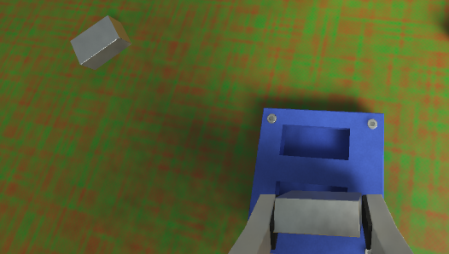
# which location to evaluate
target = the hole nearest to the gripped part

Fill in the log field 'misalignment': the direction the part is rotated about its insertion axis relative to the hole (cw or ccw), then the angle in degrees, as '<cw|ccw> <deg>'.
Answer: ccw 4

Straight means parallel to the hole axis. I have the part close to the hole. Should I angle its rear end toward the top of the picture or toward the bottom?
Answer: Top

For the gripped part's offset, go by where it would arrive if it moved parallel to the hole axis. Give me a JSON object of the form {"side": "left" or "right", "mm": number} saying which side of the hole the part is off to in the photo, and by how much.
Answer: {"side": "right", "mm": 8}
